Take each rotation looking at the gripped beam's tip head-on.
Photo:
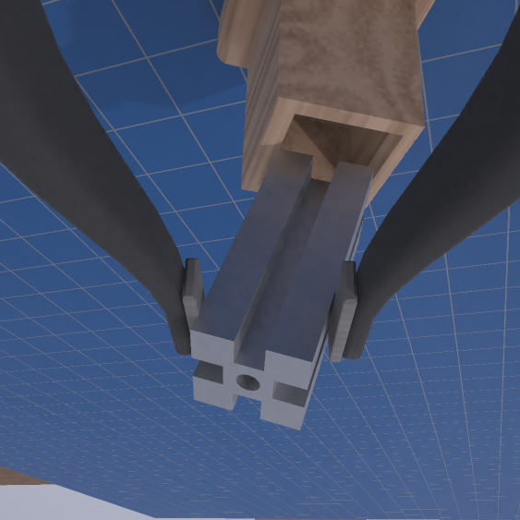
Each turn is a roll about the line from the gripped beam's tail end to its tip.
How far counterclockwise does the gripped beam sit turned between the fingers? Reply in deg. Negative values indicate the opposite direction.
2
